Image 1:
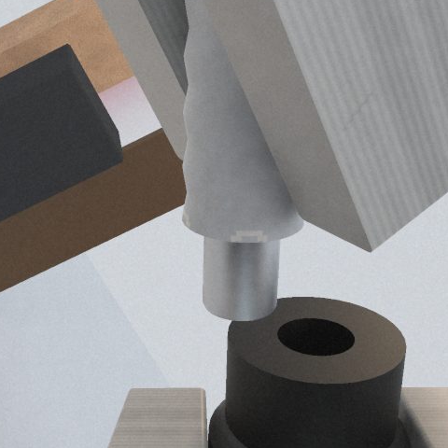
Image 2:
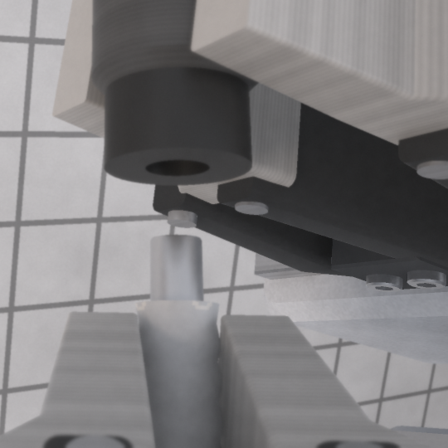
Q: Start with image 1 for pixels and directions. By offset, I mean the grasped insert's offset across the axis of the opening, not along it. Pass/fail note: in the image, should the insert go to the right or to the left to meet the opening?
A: To the right
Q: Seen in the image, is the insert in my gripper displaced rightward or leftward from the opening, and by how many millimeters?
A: Leftward, 6.6 mm
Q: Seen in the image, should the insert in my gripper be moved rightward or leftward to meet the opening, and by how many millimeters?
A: Rightward, 6.6 mm
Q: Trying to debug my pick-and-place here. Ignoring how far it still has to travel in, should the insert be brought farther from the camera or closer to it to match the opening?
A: Farther
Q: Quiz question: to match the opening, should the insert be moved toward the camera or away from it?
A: Away from it
